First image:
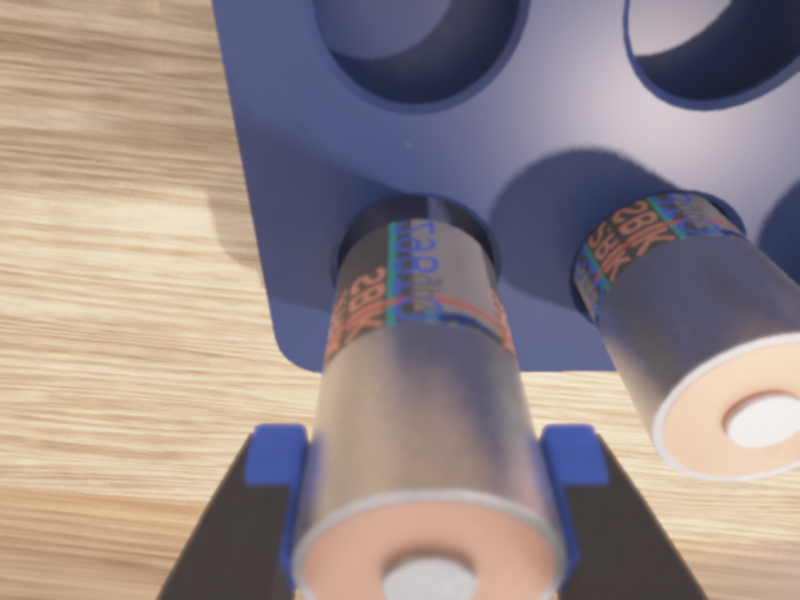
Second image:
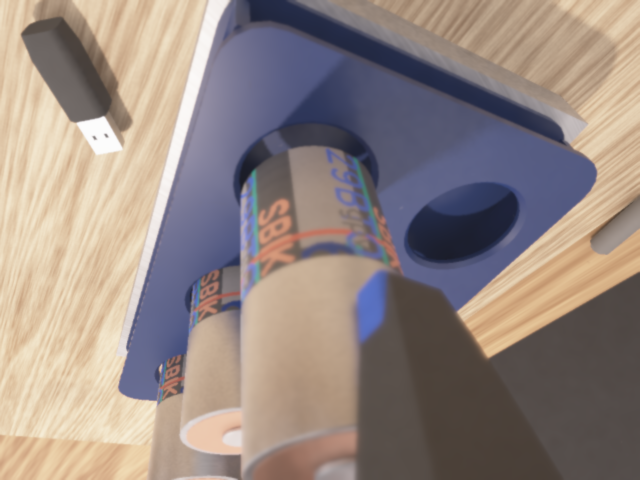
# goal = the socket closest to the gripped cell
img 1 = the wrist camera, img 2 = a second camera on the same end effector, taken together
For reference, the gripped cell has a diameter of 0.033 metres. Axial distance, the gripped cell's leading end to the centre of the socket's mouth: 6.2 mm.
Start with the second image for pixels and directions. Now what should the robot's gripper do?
It's lined up and straight, so guide it straight in.
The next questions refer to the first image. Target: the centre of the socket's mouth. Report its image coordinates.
(415, 271)
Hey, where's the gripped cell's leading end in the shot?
(416, 288)
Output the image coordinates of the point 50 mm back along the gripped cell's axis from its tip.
(425, 496)
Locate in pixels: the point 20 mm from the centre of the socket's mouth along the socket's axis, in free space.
(417, 328)
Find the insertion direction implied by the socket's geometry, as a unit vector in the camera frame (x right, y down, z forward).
[0.00, -0.58, 0.81]
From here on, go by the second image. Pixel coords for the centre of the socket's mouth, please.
(307, 185)
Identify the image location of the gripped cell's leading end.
(308, 201)
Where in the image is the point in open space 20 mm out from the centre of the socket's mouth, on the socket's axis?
(316, 242)
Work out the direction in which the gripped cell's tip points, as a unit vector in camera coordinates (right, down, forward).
[-0.12, -0.72, 0.68]
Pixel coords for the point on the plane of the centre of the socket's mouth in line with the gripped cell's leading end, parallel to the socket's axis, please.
(305, 185)
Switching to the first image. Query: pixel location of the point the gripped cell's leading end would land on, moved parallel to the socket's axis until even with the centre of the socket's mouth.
(415, 273)
